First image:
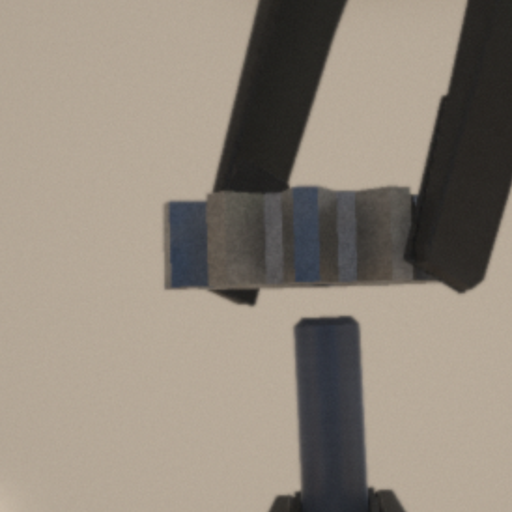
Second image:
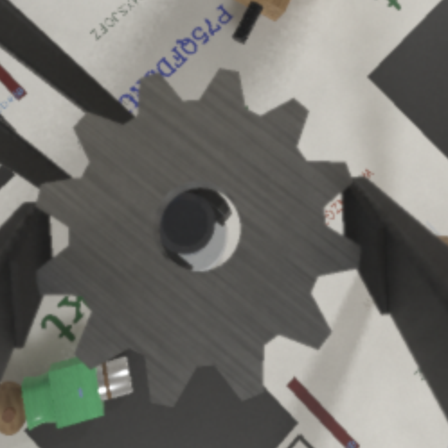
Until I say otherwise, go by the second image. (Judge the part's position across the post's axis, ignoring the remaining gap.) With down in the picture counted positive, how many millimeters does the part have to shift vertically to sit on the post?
-0.9 mm
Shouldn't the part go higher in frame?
Yes
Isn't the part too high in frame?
No
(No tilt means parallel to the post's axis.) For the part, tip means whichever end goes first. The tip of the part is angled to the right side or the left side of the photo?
It is angled to the right side.
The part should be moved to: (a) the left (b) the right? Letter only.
a
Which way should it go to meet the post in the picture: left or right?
Left
